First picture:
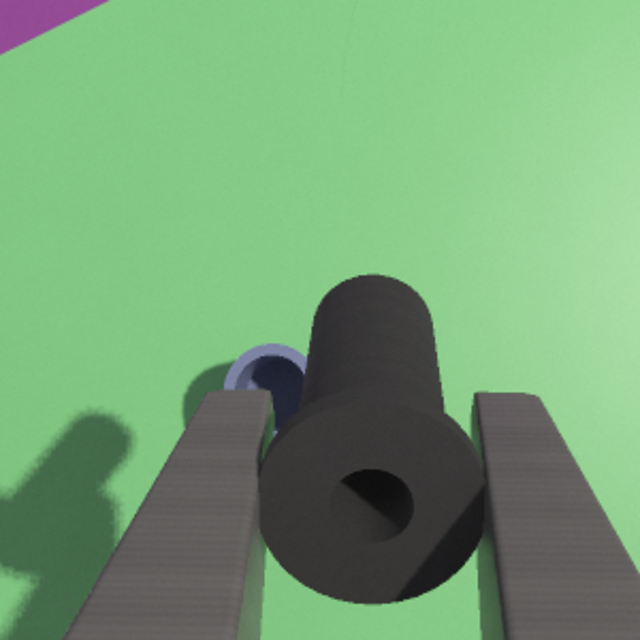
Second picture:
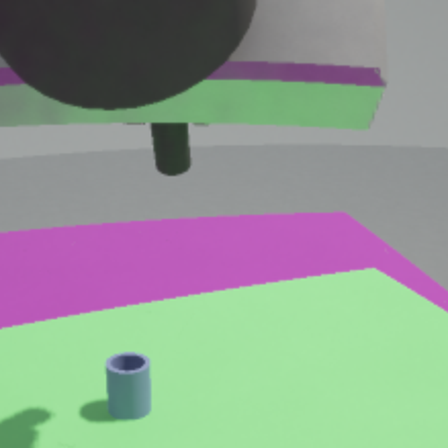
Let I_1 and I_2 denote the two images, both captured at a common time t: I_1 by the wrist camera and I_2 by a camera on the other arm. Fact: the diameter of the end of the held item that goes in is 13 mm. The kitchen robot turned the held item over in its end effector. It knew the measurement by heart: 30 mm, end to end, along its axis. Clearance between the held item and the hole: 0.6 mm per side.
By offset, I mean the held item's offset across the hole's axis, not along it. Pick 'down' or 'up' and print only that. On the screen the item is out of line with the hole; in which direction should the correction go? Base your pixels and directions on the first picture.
down
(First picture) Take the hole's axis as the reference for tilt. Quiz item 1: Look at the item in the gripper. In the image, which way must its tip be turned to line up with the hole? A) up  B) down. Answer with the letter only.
B
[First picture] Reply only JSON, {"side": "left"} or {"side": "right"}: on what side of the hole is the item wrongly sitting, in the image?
{"side": "right"}
